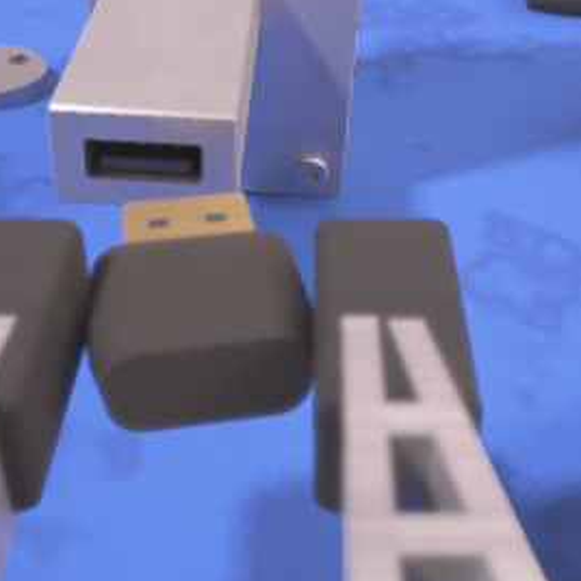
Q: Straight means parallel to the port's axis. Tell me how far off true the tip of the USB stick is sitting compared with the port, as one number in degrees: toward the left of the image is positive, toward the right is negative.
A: 7.3°
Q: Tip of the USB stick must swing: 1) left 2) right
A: 2
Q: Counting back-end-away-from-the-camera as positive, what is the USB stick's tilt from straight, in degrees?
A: -14.1 degrees
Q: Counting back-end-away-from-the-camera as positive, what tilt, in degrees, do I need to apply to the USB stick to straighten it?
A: 14.1 degrees
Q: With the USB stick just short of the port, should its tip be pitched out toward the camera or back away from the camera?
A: Out toward the camera
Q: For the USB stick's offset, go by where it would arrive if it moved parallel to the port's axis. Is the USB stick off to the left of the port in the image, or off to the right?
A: It's off to the right.
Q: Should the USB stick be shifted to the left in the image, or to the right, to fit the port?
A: It should be shifted to the left.
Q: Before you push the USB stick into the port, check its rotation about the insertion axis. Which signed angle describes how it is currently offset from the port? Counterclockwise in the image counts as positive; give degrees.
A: +3.9°
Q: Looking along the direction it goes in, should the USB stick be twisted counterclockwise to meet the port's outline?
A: No.
